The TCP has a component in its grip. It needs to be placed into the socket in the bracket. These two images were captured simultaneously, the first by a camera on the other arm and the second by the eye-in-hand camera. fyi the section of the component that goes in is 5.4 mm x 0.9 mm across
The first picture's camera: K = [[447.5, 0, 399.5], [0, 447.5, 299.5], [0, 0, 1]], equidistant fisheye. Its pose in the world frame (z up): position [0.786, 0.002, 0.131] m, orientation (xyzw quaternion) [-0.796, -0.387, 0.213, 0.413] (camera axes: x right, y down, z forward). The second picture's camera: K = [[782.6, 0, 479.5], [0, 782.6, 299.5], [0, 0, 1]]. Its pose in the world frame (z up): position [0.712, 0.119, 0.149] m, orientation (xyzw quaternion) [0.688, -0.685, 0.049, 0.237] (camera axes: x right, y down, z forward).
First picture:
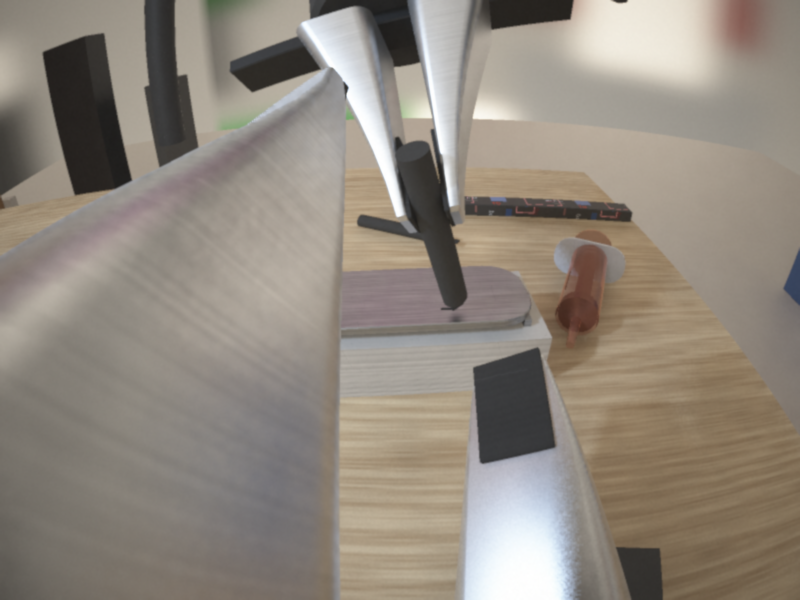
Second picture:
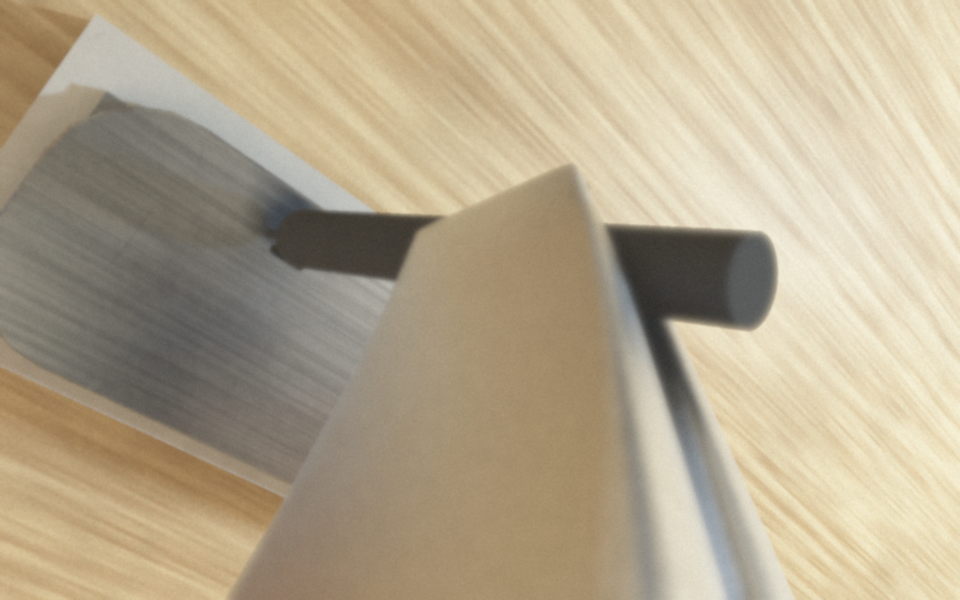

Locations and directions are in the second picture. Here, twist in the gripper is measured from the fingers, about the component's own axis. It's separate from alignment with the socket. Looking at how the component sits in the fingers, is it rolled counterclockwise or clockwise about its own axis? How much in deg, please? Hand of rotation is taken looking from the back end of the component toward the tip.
31° counterclockwise
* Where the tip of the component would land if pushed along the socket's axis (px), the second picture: (278, 233)
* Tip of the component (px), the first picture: (457, 306)
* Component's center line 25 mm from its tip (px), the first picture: (446, 265)
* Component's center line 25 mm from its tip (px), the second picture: (390, 247)
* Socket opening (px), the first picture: (448, 308)
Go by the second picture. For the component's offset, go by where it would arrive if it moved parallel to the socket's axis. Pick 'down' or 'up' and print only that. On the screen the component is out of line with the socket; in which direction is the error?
up
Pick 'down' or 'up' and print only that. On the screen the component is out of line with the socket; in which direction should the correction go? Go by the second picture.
down
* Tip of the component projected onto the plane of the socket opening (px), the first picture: (457, 311)
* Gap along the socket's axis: 2 mm
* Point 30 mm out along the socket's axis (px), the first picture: (451, 237)
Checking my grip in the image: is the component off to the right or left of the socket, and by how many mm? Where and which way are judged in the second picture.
Left, 1 mm
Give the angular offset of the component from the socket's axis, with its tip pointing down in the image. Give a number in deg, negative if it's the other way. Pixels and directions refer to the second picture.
5
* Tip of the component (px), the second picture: (280, 236)
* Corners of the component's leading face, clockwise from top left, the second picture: (265, 231), (296, 235), (295, 241), (264, 238)
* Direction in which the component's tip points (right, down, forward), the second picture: [-0.72, -0.11, 0.68]
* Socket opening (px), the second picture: (287, 257)
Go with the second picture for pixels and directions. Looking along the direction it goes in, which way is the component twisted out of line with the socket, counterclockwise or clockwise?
It's twisted 25° counterclockwise out of line.
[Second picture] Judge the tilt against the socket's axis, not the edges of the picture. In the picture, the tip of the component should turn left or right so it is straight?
right
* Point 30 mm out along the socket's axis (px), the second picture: (331, 311)
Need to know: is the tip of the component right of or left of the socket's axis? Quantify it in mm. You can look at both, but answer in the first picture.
4 mm right
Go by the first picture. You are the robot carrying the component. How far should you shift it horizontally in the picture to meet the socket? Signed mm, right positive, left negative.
-4 mm
